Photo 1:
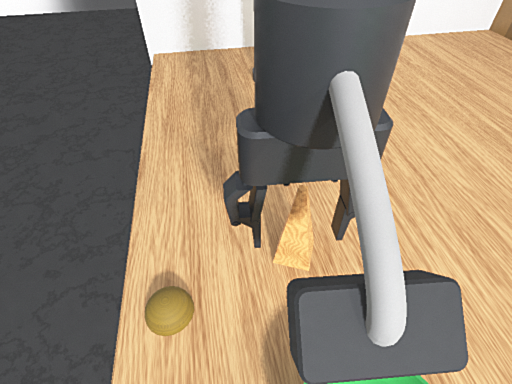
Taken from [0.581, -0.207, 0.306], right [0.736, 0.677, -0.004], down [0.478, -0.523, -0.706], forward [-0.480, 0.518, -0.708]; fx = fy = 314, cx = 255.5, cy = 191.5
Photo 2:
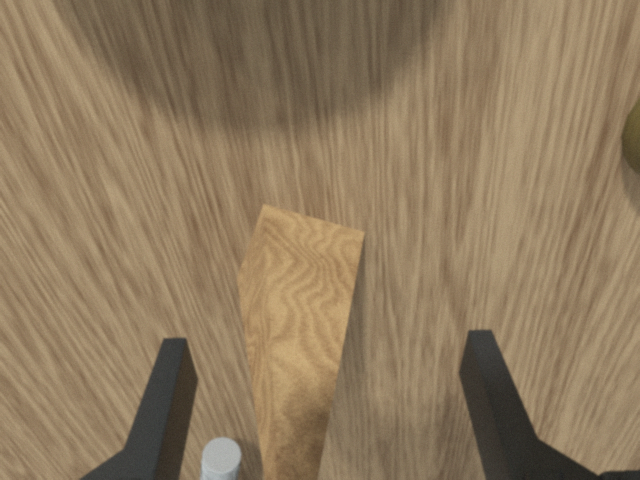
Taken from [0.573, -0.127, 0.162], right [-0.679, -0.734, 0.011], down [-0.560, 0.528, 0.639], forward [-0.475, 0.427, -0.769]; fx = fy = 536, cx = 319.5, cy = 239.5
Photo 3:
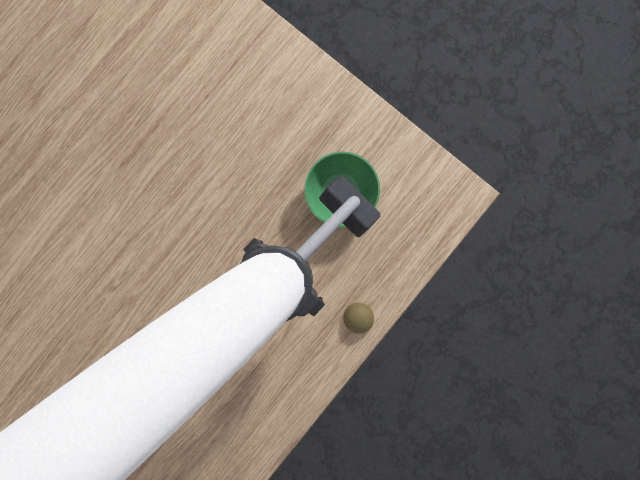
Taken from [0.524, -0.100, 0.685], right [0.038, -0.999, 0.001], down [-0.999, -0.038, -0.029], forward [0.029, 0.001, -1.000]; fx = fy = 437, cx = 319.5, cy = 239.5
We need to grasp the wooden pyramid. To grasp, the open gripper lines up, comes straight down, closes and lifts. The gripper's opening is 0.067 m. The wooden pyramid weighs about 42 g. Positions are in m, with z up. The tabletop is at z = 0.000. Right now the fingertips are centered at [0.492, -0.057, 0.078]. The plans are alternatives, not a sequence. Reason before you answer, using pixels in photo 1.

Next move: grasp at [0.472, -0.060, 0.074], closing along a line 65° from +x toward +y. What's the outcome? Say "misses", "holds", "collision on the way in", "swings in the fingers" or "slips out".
Open fingertips: [243, 240] and [309, 218]
Their height above the table: 0.074 m
Way in: a finger hits the wooden pyramid at [307, 200].
Answer: collision on the way in

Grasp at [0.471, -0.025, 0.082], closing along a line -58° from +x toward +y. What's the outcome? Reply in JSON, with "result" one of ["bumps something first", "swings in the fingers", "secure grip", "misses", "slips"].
Open fingertips: [296, 229] and [302, 179]
Their height above the table: 0.082 m
Way in: clear.
The fingers overlap it by 0.021 m from their tips.
Width at the pads: 0.015 m
Once gripped, the pads press on it about 10° from head-on.
Weight: about 42 g
Center of mass: [296, 235], 0.000 m horizontally from the middle of where it's gripped
The pads can hold that.
Answer: {"result": "secure grip"}

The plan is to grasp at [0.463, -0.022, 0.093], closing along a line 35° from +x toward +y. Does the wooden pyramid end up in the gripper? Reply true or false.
Open fingertips: [261, 186] and [331, 192]
Their height above the table: 0.093 m
Way in: clear.
The fingers overlap it by 0.010 m from their tips.
Width at the pads: 0.011 m
Once gripped, the pads press on it about 10° from head-on.
Weight: about 42 g
Center of mass: [296, 235], 0.003 m horizontally from the middle of where it's gripped
The pads can hold that.
Answer: true

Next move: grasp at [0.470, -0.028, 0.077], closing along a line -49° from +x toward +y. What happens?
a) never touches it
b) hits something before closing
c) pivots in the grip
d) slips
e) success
Open fingertips: [298, 234] and [294, 183]
Their height above the table: 0.077 m
Way in: clear.
The fingers overlap it by 0.025 m from their tips.
Width at the pads: 0.018 m
Once gripped, the pads press on it about 10° from head-on.
Weight: about 42 g
Center of mass: [296, 235], 0.002 m horizontally from the middle of where it's gripped
The pads can hold that.
Answer: e

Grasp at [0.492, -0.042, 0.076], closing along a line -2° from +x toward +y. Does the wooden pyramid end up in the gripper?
Open fingertips: [279, 209] and [336, 249]
Their height above the table: 0.076 m
Way in: clear.
The fingers overlap it by 0.018 m from their tips.
They only catch its edge, so the first finger pushes it aside.
Answer: No.
